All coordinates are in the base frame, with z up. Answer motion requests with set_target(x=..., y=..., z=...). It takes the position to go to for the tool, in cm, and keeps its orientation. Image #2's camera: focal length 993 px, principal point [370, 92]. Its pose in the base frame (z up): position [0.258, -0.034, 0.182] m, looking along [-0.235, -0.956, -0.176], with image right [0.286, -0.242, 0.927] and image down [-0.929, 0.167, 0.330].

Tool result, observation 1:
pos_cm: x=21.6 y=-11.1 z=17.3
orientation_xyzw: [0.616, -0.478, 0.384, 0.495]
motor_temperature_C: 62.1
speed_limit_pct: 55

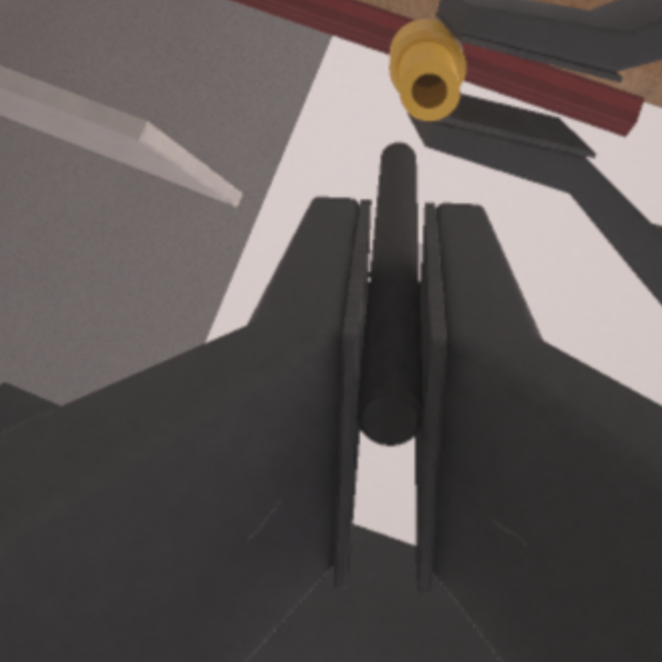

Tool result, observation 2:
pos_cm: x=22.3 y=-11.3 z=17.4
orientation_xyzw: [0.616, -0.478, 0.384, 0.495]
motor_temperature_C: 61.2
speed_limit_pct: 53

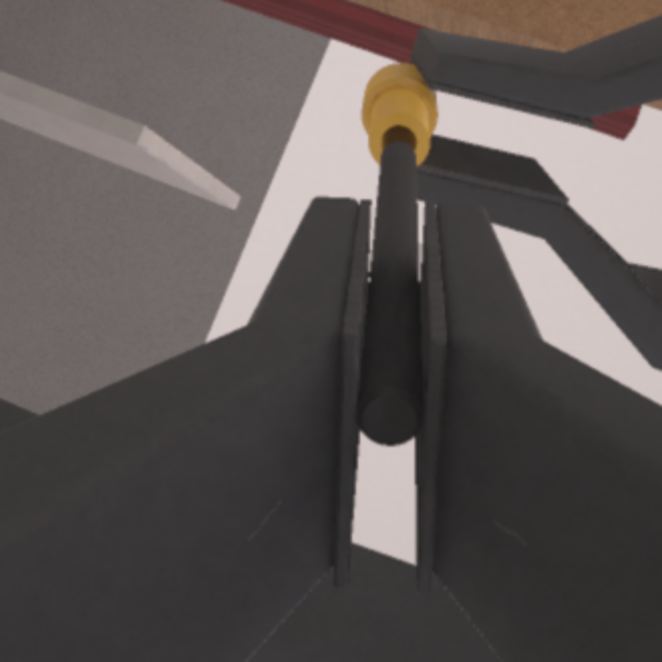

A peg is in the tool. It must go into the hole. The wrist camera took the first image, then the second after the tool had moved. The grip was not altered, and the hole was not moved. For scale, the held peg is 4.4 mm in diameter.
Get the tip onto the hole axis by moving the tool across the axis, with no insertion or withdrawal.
set_target(x=22.3, y=-11.3, z=17.4)

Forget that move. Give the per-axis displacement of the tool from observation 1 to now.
x=0.7 y=-0.2 z=0.1

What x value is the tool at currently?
22.3
